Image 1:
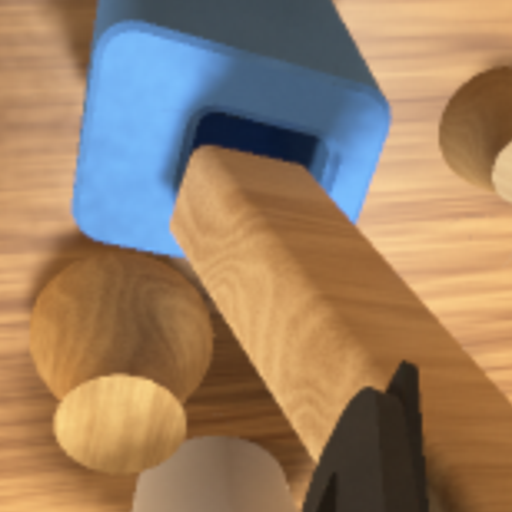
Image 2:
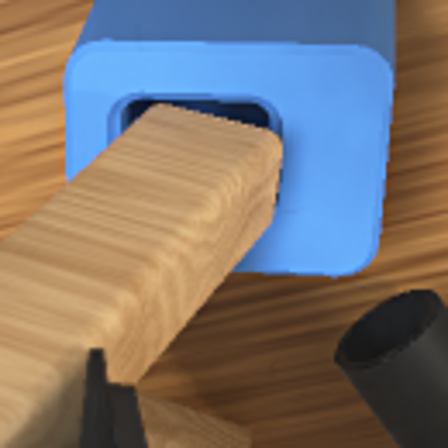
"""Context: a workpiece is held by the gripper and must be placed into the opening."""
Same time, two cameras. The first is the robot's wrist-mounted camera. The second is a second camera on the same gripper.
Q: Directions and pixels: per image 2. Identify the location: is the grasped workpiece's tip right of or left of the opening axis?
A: right
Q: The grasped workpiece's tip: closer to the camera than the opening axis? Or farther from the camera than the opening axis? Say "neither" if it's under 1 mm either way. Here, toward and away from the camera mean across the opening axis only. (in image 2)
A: closer
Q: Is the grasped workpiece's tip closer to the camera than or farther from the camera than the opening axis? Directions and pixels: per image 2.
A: closer
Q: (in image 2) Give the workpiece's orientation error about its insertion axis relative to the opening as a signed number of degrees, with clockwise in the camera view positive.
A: 5°
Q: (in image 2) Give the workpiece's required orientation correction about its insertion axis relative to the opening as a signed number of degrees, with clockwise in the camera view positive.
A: -5°
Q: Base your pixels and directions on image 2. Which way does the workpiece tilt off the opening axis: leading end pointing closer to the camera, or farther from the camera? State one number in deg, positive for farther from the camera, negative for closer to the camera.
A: -3
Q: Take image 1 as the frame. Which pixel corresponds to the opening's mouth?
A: [256, 178]
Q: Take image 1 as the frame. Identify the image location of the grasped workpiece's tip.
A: [239, 201]
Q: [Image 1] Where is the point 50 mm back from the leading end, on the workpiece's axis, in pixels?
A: [431, 456]
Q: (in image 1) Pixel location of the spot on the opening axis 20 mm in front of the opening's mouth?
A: [273, 251]
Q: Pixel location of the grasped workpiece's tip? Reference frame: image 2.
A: [209, 167]
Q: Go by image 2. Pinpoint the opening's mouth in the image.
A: [192, 159]
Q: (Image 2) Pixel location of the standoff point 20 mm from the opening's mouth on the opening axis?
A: [174, 236]
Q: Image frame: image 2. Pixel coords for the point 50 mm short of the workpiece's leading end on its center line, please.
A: [5, 378]
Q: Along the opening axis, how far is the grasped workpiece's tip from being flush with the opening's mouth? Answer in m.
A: 0.0051 m
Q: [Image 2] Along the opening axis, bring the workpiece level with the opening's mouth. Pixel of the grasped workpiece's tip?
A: [213, 149]
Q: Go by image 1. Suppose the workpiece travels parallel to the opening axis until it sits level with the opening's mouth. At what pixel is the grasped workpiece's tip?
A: [236, 184]
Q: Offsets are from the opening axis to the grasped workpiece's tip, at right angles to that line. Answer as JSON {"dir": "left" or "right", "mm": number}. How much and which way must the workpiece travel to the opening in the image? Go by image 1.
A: {"dir": "right", "mm": 2.7}
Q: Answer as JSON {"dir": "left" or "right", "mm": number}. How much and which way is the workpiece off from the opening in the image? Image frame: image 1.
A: {"dir": "left", "mm": 2.7}
